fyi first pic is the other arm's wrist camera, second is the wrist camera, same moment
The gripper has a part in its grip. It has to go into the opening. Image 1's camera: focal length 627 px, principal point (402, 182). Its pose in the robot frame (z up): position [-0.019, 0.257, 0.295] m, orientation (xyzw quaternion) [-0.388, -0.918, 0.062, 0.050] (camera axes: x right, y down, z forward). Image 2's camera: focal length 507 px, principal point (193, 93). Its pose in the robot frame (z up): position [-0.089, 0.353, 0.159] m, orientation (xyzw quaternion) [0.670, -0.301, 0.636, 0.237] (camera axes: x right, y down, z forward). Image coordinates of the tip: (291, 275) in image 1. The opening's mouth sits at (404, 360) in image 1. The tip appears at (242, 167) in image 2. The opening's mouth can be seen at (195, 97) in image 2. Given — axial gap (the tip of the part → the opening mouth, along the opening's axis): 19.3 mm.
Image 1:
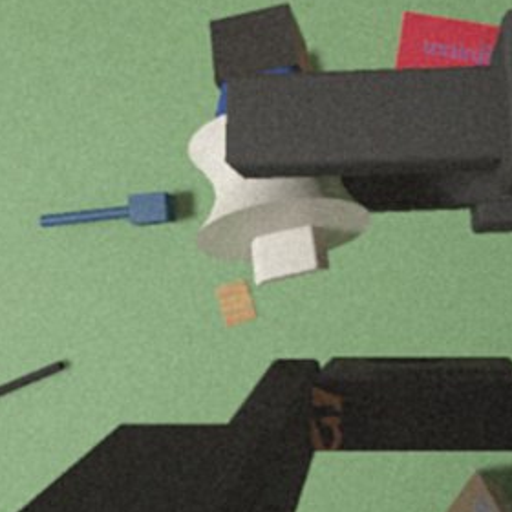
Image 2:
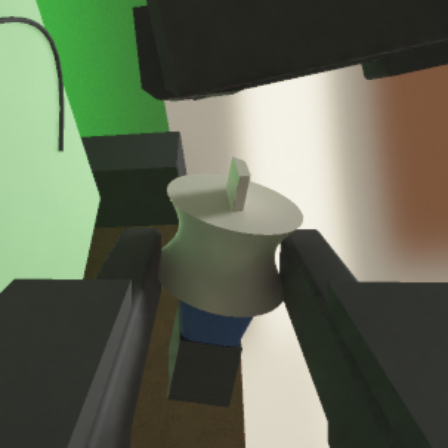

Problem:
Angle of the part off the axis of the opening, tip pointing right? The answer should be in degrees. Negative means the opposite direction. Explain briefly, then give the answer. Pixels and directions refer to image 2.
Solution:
Tip at (242, 167)
50 mm back along its center line: (206, 332)
If it were straight, that would be at (264, 356)
The difference has a component of 55.4 px left
At about 3.66 px/mm, that's 55.4 / 3.66 = 15.1 mm
Its rear end leans asin(15.1 / 50) = 18° that way, so its tip points right
Final answer: +18
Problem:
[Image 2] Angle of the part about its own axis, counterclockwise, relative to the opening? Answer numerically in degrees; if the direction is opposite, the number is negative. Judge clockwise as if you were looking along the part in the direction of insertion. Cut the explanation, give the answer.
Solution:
-5
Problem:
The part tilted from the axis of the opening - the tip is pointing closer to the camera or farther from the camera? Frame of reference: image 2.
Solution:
closer
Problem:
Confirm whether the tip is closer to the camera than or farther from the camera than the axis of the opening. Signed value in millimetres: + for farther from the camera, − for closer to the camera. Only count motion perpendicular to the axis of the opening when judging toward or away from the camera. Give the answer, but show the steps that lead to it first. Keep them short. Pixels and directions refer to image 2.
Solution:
Image 2: tip at (242, 167), opening at (195, 97)
Image 1: tip at (291, 275), opening at (404, 360)
Let g be the gap along the axis, d the offset away from image 2's camera, and s the offset to the right in image 2
s ≈ 9.3 mm
In image 2 it looks 19.7 mm out along the axis: 1.0 g + 0.02 d = 19.7
In image 1 it looks -24.0 mm across the axis (right is positive): -1.0 d + 0.01 s = -24.0
Solving: g = 19.2 mm, d = 24.1 mm
Final answer: +24.1
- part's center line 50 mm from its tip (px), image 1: (265, 79)
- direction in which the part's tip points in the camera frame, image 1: [0.19, 0.90, -0.39]
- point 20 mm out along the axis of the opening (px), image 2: (205, 188)
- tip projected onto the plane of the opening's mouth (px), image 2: (233, 94)
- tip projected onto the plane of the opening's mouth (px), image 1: (289, 369)
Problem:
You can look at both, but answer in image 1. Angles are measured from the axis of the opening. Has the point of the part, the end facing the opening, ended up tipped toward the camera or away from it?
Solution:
Toward the camera
